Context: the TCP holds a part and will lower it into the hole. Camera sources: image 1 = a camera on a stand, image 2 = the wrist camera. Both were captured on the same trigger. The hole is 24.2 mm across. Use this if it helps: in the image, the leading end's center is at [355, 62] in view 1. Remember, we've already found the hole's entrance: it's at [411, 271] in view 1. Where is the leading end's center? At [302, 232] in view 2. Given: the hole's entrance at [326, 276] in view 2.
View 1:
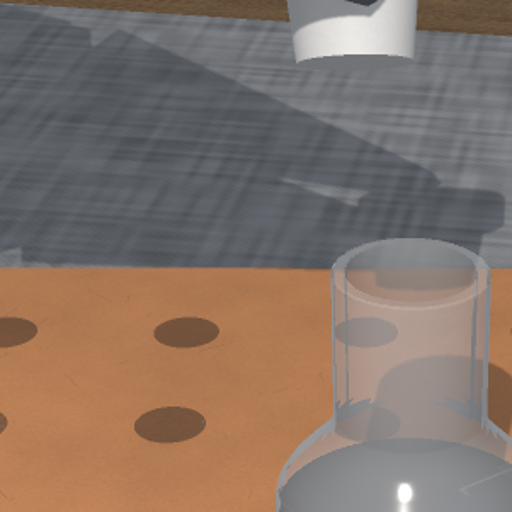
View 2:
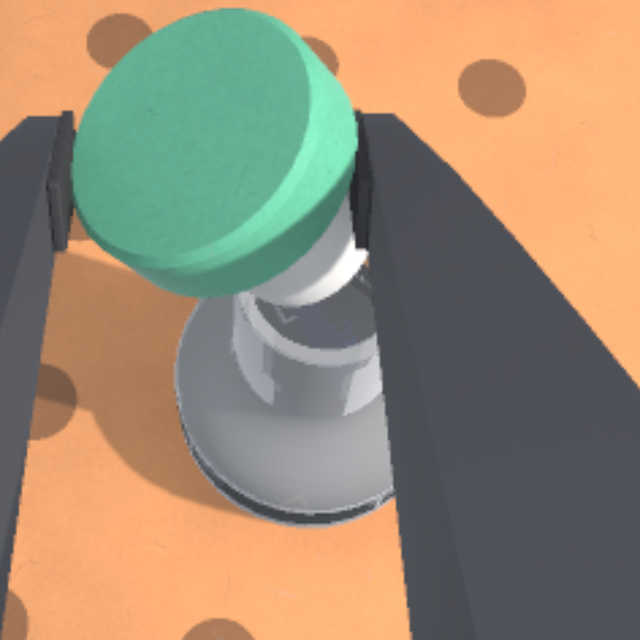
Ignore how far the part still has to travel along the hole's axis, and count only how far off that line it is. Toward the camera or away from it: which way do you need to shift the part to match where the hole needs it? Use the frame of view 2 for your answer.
Away
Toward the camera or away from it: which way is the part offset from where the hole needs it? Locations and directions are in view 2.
Toward
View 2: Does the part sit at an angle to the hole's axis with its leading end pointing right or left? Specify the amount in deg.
Right, 28 deg
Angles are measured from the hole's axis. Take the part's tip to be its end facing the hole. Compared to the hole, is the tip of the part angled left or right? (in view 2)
Right.
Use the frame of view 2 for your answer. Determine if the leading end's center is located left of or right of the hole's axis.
Left
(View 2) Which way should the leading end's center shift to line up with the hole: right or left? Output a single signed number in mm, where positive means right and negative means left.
4.1
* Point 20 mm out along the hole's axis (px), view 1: [411, 169]
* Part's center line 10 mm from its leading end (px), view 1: [352, 4]
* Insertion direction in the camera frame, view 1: [-0.04, 0.85, 0.52]
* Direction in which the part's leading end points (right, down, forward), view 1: [0.04, 1.00, 0.07]
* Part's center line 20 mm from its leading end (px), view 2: [229, 166]
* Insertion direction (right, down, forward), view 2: [-0.01, 0.48, 0.88]
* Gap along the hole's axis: 37.9 mm
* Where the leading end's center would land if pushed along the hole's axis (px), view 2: [292, 330]
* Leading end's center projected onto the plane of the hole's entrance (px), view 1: [357, 261]
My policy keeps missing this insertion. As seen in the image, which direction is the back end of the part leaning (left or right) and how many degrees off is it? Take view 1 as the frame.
Left, 2 degrees
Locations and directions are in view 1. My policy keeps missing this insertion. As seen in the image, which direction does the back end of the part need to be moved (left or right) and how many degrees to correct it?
Right, 2 degrees
